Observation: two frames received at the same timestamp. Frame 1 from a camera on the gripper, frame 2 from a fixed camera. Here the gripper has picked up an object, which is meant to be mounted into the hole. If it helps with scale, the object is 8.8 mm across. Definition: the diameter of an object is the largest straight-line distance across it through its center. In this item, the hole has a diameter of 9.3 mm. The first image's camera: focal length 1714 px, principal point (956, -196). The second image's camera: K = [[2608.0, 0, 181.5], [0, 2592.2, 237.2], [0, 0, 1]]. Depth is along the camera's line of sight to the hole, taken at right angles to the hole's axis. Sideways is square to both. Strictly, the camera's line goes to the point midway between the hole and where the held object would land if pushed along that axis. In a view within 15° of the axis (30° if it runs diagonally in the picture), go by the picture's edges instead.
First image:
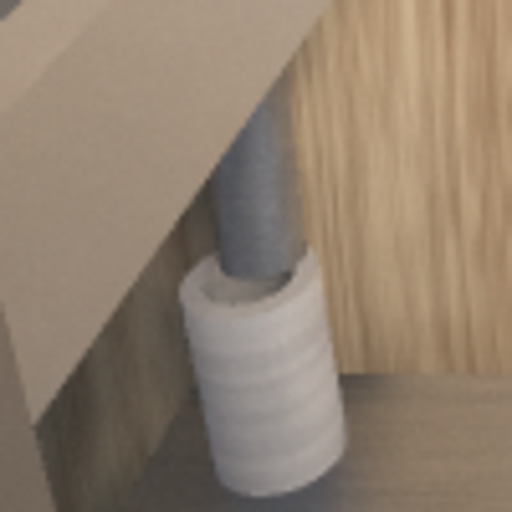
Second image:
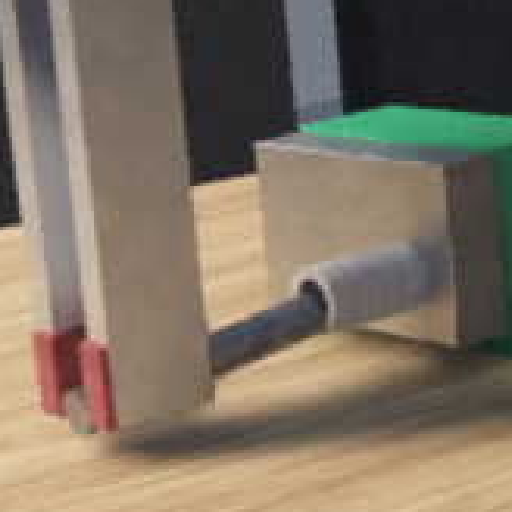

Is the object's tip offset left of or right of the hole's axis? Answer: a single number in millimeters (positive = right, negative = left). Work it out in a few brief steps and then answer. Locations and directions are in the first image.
Tip at (263, 257), hole at (249, 277)
Gap along the axis ≈ 0.7 mm
Pushed straight in, it lands at (264, 263)
Its miss has a component of 17.4 px right
Scale that way ≈ 10.23 px/mm
Offset = 17.4 / 10.23 = 1.7 mm
=> 1.7
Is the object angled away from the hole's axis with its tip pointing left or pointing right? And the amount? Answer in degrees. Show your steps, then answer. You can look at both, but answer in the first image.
Tip at (263, 257)
10 mm back along its center line: (253, 173)
If it were straight, that would be at (249, 179)
The difference has a component of 5.9 px right
At about 10.32 px/mm, that's 5.9 / 10.32 = 0.6 mm
Its tail end leans asin(0.6 / 10) = 3° that way, so its tip points left
=> left, 3 degrees
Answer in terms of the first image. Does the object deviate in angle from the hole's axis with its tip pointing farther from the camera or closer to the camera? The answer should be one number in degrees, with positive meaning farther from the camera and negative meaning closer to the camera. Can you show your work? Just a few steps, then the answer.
If it were straight, the object would be seen about 56° from end-on
It's seen about 62° from end-on
Its tail end leans 62 - 56 = 6° farther from the camera, so its tip points closer to the camera
=> -6
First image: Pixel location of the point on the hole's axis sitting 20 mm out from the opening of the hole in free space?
(219, 117)
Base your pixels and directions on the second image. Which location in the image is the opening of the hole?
(312, 302)
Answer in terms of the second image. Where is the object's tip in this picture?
(308, 314)
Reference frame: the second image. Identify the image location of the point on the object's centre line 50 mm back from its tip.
(99, 404)
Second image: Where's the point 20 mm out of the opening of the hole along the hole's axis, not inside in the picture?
(229, 324)
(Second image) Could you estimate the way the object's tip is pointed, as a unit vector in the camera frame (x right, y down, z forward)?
[0.79, -0.32, 0.52]
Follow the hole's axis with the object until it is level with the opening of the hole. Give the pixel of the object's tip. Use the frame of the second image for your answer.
(311, 314)
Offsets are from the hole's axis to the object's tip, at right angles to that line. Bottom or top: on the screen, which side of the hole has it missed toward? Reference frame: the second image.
bottom
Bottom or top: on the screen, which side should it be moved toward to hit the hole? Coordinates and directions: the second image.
top
